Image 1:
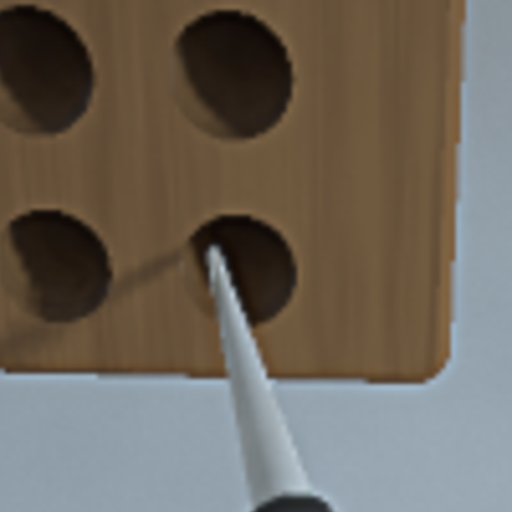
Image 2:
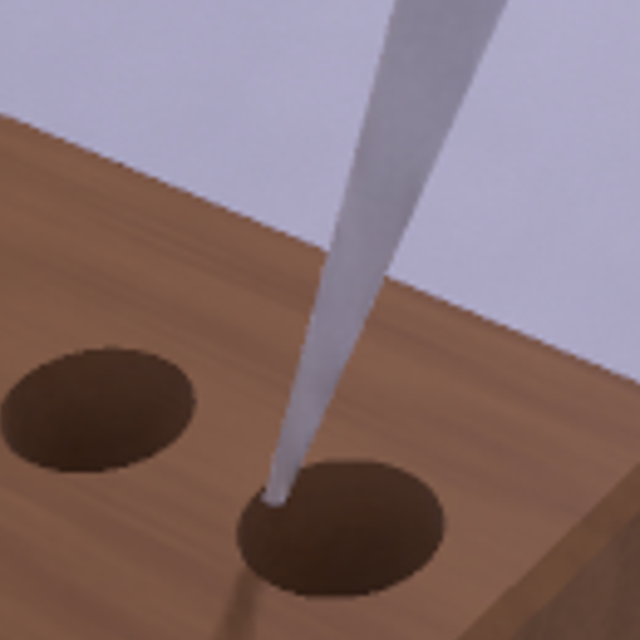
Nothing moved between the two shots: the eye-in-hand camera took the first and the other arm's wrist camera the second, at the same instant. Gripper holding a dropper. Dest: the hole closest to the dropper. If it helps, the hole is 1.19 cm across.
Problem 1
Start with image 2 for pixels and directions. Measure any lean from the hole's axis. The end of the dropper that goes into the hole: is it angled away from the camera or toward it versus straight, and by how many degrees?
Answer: Toward the camera, 2°

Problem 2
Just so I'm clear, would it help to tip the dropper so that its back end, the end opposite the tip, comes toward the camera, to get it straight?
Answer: Yes

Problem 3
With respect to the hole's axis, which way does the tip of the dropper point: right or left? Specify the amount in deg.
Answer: 20° left

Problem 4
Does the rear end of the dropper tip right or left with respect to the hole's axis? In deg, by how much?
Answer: 20° right

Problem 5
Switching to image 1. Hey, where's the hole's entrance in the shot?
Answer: (238, 272)

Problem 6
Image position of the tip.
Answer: (213, 254)

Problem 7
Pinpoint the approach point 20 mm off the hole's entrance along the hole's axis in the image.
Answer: (218, 366)

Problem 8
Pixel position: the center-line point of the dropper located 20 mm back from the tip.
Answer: (250, 390)

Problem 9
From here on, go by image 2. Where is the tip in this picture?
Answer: (274, 498)

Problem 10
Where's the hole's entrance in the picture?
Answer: (340, 526)

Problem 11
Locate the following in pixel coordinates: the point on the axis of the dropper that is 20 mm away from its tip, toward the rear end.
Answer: (377, 207)

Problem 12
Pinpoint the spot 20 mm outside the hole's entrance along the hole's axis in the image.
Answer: (314, 241)

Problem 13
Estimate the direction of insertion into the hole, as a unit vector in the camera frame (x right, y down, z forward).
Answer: [0.03, 0.80, 0.60]

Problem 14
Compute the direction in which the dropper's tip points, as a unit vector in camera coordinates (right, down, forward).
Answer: [-0.31, 0.80, 0.51]

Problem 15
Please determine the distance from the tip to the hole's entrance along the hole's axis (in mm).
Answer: 2.3

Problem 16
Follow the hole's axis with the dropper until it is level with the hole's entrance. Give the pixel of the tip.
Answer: (277, 529)

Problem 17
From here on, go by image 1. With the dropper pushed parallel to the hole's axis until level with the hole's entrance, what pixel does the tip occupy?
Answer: (215, 244)

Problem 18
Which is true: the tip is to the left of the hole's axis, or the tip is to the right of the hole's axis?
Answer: left

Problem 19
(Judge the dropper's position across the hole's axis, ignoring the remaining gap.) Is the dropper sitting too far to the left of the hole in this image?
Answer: Yes
